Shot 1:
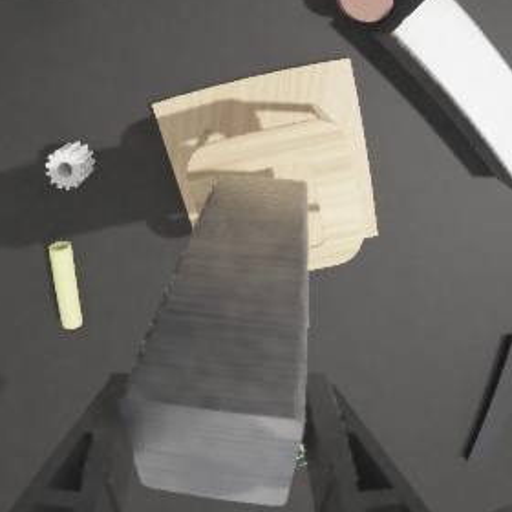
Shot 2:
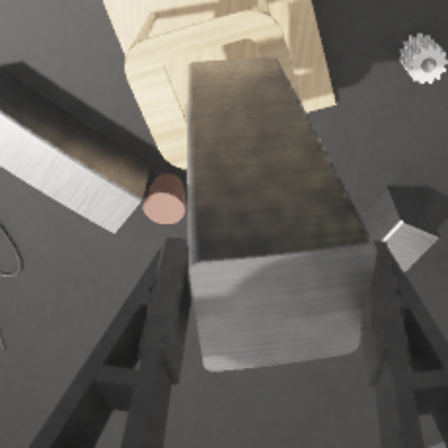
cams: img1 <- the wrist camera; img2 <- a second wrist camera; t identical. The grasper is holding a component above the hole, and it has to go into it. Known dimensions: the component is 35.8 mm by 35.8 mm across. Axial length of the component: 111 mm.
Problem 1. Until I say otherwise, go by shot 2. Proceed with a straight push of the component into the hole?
No. Tilt the component's rear end 5.4 degrees to the left and 5.1 degrees away from the viewer, pivoting on its tip. Roll it 15.3 degrees anticlockwise, as seen from its rear end. Move the component 6 mm to the left. Then push it straight in.
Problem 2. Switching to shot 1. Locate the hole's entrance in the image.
[272, 212]
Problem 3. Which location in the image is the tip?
[260, 218]
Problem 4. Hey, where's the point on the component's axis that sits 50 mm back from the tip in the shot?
[245, 291]
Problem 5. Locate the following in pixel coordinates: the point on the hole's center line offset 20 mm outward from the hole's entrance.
[275, 232]
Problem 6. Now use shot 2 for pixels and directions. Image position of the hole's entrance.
[221, 91]
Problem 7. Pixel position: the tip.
[234, 101]
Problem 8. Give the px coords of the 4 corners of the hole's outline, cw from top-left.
[161, 62], [254, 35], [279, 118], [193, 140]
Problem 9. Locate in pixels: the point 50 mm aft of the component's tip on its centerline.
[249, 166]
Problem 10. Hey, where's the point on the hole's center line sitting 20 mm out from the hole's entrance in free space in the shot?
[220, 115]
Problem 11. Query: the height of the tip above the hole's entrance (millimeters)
8 mm
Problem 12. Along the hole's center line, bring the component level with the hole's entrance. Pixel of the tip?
[235, 92]
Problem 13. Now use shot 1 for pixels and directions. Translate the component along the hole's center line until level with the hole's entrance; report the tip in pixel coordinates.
[259, 210]
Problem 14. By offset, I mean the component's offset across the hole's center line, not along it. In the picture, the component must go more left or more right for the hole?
More right
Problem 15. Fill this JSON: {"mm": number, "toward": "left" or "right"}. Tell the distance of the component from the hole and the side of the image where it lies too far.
{"mm": 5, "toward": "left"}
